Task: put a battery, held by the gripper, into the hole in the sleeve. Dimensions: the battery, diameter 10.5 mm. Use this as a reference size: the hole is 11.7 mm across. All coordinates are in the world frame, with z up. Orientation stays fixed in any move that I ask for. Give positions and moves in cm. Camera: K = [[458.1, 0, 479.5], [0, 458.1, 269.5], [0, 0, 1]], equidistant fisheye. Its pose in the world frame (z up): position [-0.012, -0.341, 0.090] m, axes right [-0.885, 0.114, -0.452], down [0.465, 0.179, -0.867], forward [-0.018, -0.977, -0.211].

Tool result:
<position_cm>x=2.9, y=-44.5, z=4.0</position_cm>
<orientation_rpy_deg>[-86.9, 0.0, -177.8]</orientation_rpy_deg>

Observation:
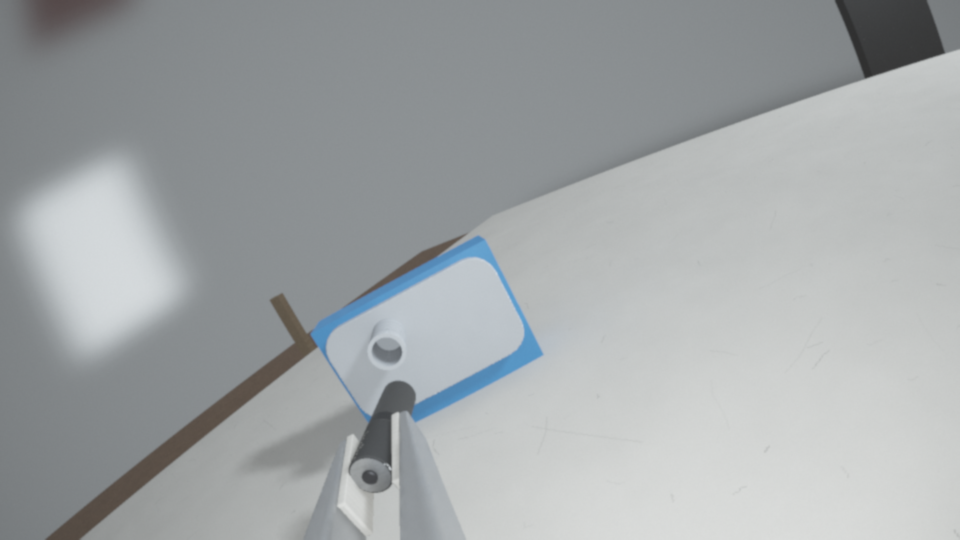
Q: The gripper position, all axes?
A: x=2.9, y=-44.5, z=4.0
